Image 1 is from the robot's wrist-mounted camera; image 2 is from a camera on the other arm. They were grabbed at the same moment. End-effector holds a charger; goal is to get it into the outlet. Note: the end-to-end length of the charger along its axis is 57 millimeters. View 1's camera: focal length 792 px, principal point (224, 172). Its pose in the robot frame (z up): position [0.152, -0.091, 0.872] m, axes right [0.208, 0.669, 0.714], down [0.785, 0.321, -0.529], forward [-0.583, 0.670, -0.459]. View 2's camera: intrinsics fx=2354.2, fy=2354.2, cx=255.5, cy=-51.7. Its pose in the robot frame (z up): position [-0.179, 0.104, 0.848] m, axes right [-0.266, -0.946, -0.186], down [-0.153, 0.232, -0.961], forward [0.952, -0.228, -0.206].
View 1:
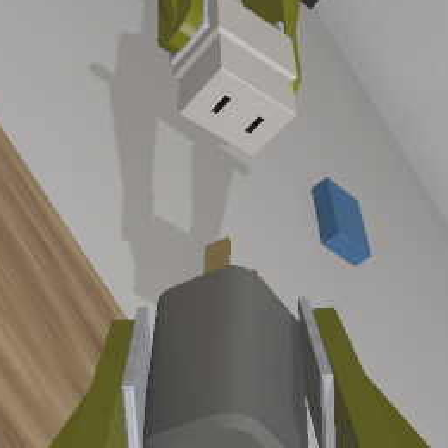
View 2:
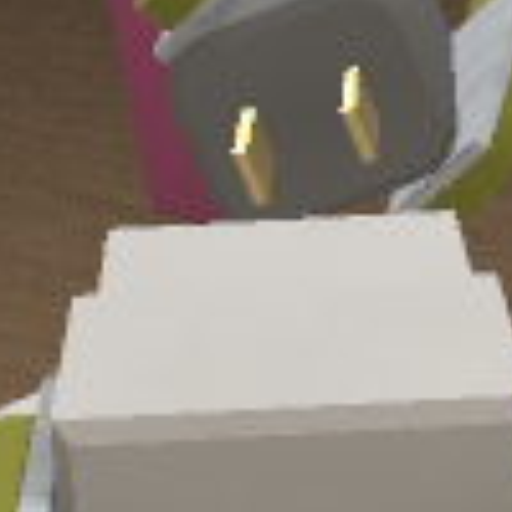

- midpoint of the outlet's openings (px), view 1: (237, 115)
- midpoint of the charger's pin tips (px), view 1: (231, 258)
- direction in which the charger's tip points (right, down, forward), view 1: [0.03, -0.64, 0.77]
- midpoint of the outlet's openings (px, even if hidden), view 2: (287, 336)
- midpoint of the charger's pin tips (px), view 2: (304, 158)
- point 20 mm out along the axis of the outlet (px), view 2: (283, 254)
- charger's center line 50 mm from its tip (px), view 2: (320, 39)
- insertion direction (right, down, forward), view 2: [0.01, 0.22, -0.98]
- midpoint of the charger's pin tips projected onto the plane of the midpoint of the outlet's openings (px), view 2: (323, 362)
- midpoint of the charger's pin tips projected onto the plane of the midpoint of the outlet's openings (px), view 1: (225, 116)
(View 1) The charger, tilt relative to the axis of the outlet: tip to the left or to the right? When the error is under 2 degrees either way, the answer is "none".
right
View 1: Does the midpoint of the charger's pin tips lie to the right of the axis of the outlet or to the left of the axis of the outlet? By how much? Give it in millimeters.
left, 4 mm
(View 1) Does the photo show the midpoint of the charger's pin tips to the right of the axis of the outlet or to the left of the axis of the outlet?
left
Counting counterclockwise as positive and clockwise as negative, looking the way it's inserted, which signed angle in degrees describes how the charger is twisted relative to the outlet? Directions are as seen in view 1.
-20°
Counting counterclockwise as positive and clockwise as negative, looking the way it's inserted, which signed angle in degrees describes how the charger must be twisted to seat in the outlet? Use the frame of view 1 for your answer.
20°
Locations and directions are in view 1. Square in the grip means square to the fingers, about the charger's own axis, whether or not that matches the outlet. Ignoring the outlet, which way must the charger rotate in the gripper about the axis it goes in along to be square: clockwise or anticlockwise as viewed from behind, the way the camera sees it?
clockwise
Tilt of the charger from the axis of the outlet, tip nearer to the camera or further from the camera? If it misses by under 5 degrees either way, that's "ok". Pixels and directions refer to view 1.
ok
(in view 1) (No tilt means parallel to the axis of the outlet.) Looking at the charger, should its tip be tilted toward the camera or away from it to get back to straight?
toward
